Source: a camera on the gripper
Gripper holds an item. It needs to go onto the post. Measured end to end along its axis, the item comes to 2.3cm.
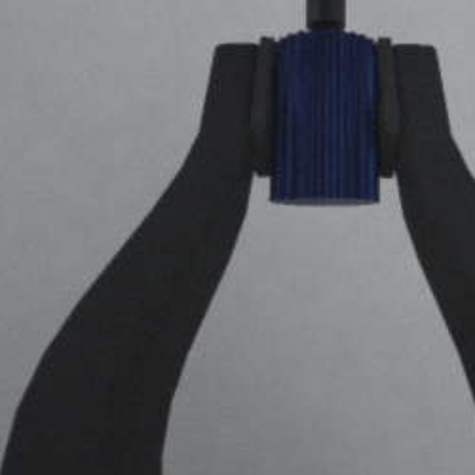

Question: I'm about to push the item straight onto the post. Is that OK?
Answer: Yes. It's lined up and straight, so push it straight on.
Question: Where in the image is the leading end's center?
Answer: (325, 46)
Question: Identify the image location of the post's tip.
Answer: (325, 32)
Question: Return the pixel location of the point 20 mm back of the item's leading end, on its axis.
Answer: (324, 181)
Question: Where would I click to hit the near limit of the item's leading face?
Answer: (325, 30)
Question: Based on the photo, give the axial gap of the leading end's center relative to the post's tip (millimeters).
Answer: 2.2 mm
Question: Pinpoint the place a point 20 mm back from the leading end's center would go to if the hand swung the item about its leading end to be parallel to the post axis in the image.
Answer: (324, 181)
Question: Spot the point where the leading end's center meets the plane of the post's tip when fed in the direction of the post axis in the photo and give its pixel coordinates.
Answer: (325, 32)
